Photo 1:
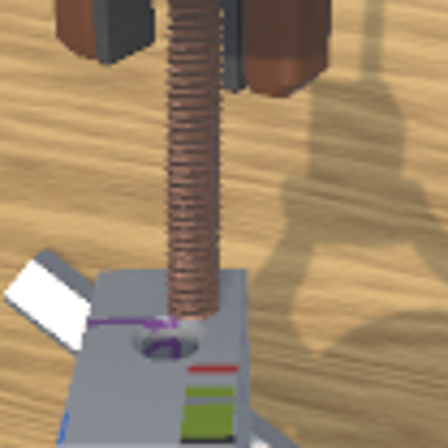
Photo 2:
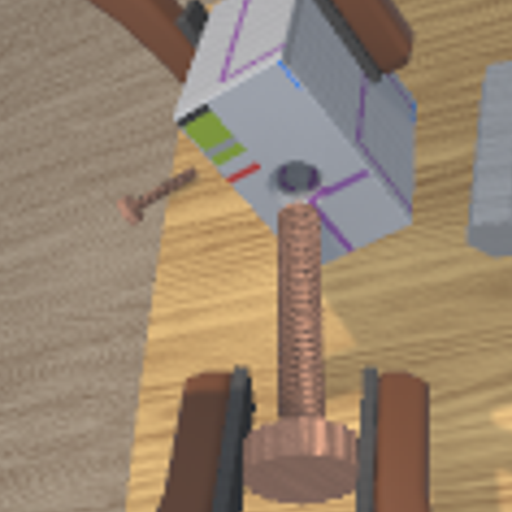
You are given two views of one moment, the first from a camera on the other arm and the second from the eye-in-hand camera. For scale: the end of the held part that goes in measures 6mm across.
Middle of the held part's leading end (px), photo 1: (193, 311)
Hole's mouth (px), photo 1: (169, 337)
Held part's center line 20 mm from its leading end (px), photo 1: (193, 134)
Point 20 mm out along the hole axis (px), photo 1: (155, 174)
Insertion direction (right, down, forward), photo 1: [0.00, 0.72, 0.69]
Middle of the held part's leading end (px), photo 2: (298, 214)
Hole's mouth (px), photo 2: (297, 185)
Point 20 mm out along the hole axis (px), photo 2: (281, 285)
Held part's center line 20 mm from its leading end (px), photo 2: (300, 337)
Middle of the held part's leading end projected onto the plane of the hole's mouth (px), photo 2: (299, 211)
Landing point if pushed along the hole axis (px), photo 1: (193, 316)
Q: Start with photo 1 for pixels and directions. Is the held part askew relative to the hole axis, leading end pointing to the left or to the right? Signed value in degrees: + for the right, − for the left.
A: -4
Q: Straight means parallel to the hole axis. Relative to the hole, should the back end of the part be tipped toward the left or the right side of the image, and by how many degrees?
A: Toward the left side, 4 degrees
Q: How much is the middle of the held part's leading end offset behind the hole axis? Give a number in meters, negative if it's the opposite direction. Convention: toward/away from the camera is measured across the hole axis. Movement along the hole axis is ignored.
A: +0.003
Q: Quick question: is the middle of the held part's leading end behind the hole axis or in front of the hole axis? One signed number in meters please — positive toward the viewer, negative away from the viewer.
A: -0.003
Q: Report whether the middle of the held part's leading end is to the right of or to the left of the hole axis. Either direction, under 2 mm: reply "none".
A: Right
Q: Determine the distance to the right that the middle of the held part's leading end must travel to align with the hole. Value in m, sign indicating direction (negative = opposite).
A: -0.003
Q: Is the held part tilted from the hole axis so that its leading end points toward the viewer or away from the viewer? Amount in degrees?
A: 13 degrees toward
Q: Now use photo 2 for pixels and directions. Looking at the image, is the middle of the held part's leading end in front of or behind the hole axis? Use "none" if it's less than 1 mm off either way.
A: Behind
